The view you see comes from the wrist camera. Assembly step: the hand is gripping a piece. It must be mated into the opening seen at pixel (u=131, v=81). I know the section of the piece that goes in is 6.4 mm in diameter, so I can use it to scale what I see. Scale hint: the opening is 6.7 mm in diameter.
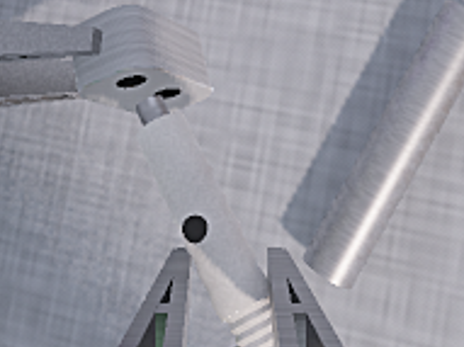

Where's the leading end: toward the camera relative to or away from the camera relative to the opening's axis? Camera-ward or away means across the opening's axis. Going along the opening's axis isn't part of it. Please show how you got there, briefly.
Leading end at [148, 102], opening at [131, 81]
Gap along the axis ≈ 9.6 mm
Pushed straight in, it lands at [140, 62]
Its miss has a component of 17.5 px toward the camera
Scale that way ≈ 1.62 px/mm
Offset = 17.5 / 1.62 = 10.8 mm
So: toward

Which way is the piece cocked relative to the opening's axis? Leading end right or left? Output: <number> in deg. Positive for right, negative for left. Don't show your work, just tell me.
-14
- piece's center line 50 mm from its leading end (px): [257, 328]
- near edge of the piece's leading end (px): [147, 97]
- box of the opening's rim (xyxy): [117, 76, 145, 87]
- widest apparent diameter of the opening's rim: 29 px
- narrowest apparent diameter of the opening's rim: 10 px
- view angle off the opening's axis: 69°
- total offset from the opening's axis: 11.2 mm
